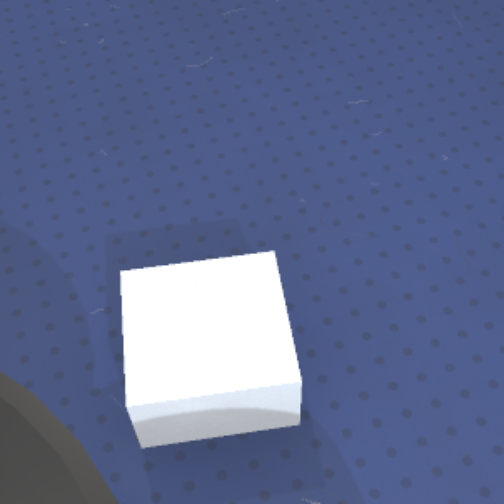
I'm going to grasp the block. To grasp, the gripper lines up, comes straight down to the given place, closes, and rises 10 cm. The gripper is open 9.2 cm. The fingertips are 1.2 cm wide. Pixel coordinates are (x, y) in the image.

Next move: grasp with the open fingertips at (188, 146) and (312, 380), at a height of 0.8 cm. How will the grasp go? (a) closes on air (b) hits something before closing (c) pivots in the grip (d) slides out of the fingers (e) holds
b
